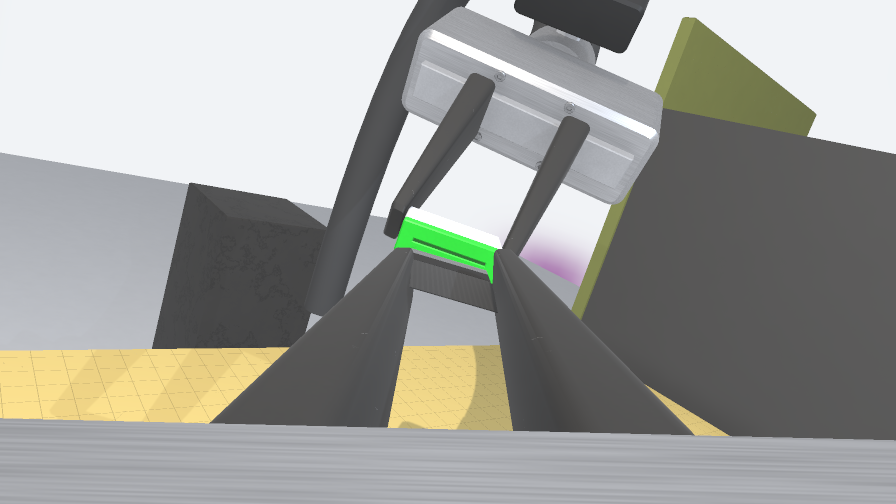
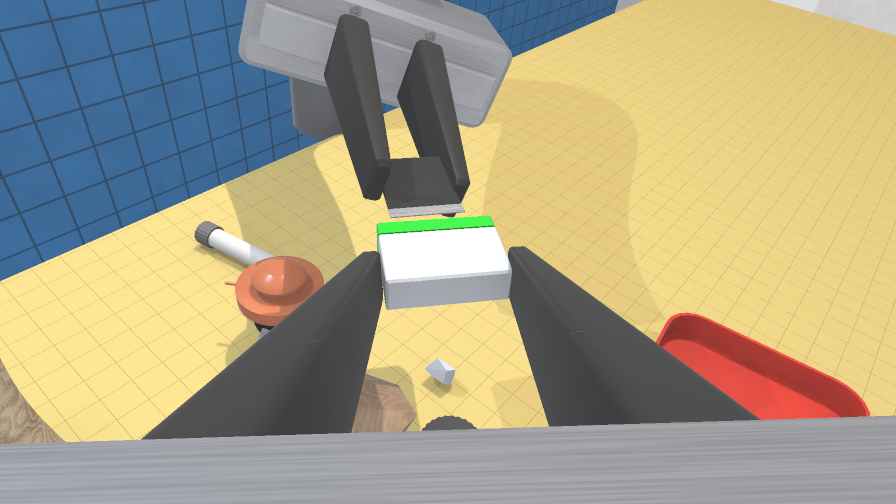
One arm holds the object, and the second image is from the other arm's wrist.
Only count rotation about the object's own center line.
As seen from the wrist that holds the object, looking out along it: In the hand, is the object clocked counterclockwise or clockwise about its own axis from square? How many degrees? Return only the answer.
clockwise, 17°
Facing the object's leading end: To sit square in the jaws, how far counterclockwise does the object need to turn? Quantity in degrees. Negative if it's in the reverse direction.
-17
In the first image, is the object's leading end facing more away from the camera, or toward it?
away
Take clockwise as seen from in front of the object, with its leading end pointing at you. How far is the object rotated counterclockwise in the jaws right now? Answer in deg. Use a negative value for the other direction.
17
